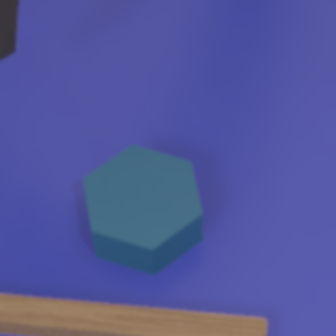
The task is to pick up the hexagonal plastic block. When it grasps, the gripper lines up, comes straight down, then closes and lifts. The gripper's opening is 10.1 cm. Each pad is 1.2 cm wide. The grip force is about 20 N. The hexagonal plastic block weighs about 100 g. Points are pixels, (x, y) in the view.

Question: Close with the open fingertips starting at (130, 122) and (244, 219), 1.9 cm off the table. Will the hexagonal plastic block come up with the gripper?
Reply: No.
